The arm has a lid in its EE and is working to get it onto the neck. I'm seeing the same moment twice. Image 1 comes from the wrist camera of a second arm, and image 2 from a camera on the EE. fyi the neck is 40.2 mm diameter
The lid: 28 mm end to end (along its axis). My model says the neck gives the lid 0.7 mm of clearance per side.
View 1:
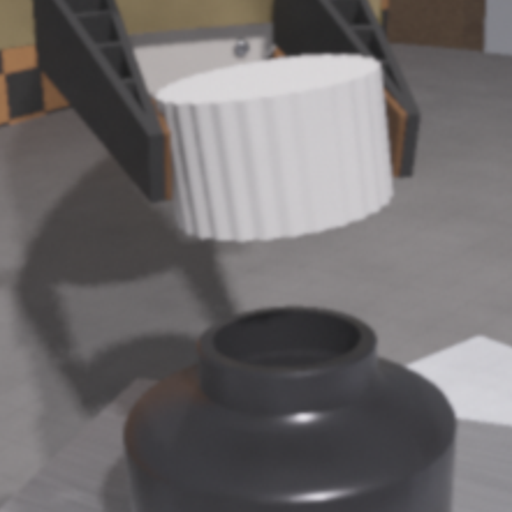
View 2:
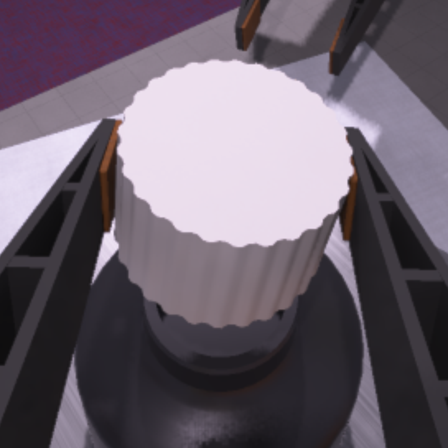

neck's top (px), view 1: [286, 336]
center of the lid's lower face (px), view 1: [284, 203]
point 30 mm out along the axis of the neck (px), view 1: [282, 207]
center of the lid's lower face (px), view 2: [219, 223]
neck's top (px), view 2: [221, 289]
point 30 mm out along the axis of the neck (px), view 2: [223, 217]
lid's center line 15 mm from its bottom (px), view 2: [228, 181]
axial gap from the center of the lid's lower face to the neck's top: 30.2 mm
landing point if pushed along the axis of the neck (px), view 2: [217, 295]
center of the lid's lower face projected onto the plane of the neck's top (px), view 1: [288, 333]
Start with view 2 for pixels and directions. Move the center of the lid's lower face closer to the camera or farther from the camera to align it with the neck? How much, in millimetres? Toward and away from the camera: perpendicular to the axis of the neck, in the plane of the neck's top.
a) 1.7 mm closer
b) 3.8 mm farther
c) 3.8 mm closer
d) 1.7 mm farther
d
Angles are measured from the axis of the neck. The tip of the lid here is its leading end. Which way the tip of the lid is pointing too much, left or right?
It points too much to the left.
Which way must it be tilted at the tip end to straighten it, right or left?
right
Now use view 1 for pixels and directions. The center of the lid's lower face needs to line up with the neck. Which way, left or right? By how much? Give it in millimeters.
0.3 mm left
